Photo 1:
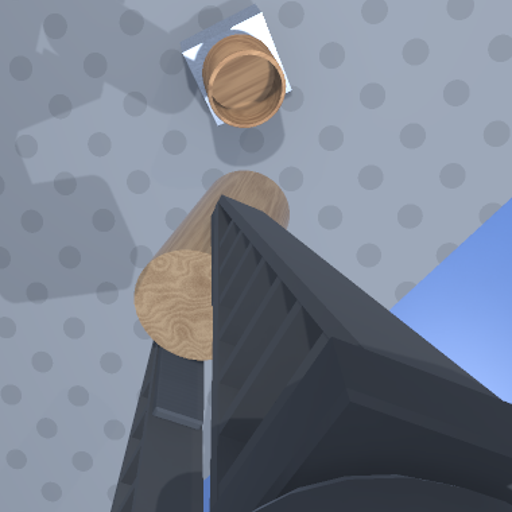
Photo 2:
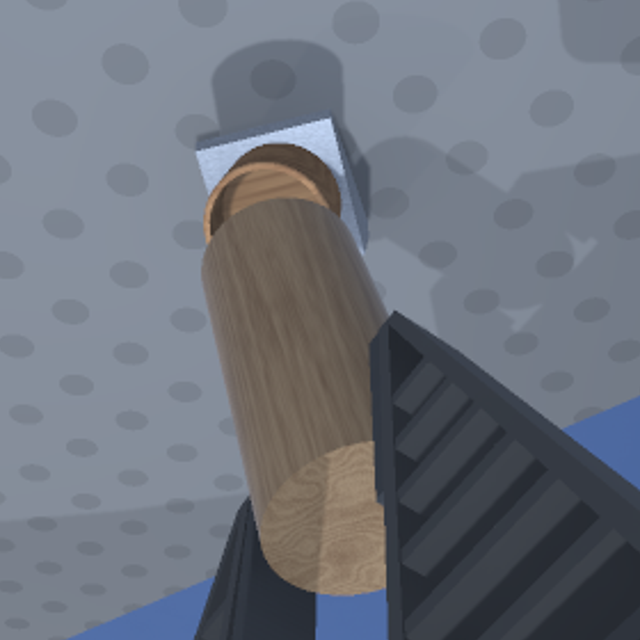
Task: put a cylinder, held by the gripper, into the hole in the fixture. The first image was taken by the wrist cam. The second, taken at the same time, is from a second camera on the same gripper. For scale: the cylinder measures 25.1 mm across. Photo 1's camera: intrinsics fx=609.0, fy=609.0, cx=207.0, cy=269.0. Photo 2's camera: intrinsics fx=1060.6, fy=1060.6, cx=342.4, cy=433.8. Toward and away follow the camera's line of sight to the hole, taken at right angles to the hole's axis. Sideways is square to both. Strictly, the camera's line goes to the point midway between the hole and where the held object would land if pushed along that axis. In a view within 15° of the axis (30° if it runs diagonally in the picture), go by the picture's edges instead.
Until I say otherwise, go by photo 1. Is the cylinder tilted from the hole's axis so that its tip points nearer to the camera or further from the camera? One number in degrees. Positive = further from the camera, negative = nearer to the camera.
17.2
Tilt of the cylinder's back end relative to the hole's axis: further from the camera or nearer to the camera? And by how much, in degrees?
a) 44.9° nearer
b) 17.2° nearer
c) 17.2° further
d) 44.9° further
b
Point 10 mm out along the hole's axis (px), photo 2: [260, 241]
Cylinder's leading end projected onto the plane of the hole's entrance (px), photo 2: [322, 178]
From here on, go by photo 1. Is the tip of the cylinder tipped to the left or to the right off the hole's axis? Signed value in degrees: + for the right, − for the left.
14.6
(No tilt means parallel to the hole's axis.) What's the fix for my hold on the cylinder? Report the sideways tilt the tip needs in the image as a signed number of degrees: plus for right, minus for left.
-14.6°
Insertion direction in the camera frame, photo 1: [-0.10, -0.58, 0.81]
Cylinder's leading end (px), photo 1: [245, 213]
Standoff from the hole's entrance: 63.4 mm
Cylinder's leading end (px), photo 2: [280, 269]
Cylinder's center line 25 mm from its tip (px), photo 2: [311, 362]
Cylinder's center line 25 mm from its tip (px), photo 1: [226, 246]
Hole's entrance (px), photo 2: [267, 228]
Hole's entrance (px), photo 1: [247, 90]
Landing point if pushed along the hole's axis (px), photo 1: [219, 126]
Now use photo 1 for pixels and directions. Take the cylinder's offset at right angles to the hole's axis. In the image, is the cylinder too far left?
Yes
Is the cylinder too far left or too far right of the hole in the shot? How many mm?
Left, 14.0 mm
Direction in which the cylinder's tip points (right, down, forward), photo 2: [-0.22, -0.63, 0.74]
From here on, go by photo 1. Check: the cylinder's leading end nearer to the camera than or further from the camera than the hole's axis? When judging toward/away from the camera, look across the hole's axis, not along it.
Further
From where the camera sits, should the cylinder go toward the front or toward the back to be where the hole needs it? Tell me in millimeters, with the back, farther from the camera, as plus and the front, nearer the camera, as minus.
-8.6 mm
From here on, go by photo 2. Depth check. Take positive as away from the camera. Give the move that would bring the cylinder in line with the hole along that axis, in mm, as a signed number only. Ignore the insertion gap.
+15.5
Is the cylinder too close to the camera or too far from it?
Too close
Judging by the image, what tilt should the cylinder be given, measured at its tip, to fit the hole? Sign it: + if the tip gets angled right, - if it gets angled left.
22.1°
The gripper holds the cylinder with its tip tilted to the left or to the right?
The tip is tilted to the left.
